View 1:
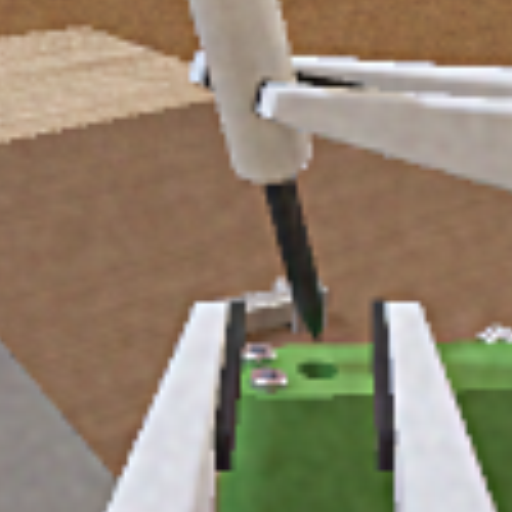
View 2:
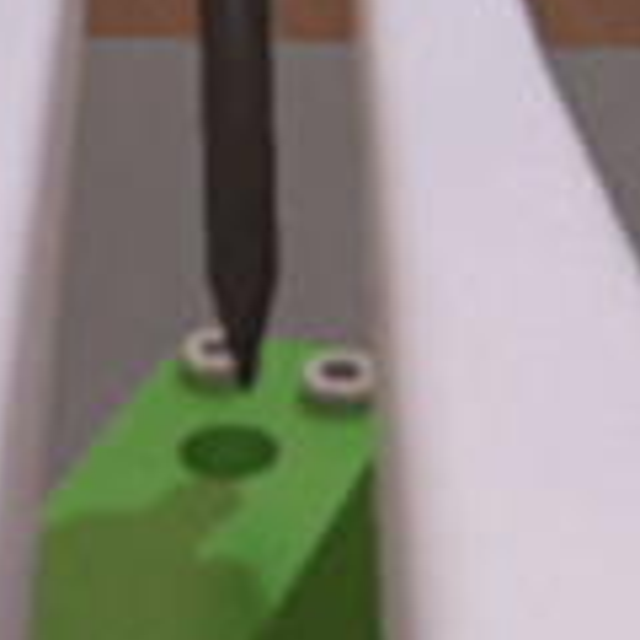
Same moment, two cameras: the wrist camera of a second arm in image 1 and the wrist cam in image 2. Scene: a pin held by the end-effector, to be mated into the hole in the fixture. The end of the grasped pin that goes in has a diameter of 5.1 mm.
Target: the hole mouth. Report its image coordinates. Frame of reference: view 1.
x=318, y=370

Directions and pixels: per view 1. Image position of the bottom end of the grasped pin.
x=318, y=341

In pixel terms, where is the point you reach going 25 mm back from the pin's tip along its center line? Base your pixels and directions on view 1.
x=287, y=216

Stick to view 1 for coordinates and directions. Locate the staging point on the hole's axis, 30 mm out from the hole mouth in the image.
x=333, y=200

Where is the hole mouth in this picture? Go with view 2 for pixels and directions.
x=228, y=451

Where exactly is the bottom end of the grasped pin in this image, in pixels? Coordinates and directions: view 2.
x=246, y=392

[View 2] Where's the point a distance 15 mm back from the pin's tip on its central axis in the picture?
x=239, y=166

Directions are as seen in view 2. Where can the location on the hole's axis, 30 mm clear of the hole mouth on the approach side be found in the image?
x=221, y=41

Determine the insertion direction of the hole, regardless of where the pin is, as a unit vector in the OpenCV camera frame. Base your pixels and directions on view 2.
[0.01, 0.96, 0.27]

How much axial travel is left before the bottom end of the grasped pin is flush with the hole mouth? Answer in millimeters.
4.8 mm

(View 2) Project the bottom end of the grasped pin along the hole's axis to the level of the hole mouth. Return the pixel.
x=247, y=454

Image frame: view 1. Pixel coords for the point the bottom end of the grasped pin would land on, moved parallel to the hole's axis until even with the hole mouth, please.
x=315, y=366

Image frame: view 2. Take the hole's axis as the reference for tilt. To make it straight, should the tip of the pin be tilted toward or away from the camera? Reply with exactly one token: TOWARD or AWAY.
AWAY

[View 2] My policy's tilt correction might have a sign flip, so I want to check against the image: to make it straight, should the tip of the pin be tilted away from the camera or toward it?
The tip should be tilted away from the camera.

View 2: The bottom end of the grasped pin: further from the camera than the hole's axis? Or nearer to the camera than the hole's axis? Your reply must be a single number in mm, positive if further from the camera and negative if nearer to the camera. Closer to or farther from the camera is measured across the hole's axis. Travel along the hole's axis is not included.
-0.4
